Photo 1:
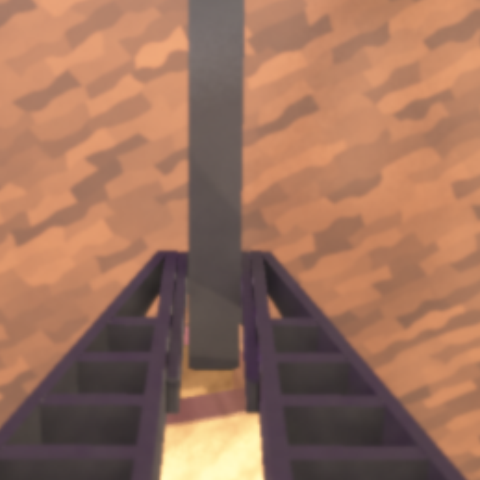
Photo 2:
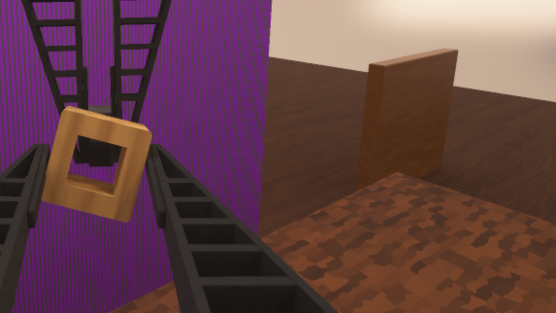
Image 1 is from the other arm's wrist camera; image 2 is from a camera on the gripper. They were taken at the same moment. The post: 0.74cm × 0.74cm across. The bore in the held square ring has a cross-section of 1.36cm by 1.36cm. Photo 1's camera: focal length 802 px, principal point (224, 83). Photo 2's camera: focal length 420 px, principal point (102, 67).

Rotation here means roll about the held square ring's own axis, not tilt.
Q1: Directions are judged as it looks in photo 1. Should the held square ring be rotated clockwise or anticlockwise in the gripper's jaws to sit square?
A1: Clockwise
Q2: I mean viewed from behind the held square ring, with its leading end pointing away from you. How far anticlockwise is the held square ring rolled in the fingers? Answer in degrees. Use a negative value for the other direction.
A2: -14
